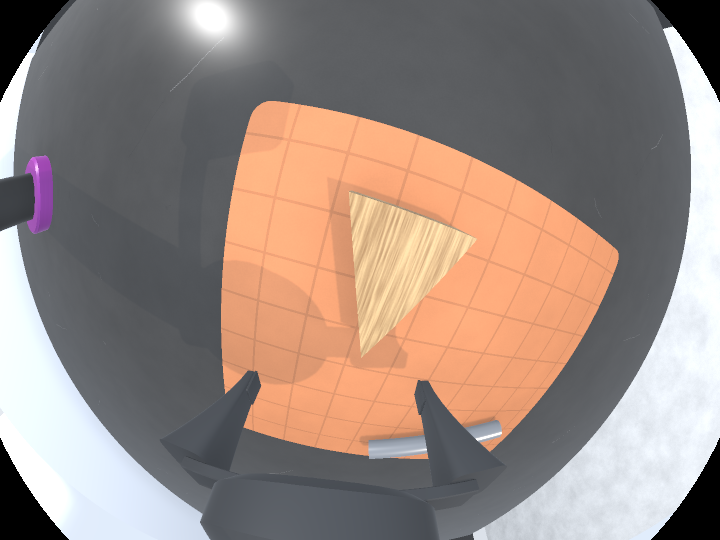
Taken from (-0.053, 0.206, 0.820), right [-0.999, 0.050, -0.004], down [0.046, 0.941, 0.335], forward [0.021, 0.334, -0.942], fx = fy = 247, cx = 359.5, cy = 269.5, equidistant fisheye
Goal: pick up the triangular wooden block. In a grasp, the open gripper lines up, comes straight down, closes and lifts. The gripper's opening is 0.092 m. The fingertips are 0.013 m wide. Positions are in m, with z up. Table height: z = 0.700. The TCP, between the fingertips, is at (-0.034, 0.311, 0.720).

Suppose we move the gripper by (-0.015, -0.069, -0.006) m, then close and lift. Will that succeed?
Yes.

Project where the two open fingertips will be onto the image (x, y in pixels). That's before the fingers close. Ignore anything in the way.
(258, 263) and (451, 270)

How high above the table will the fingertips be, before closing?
0.014 m
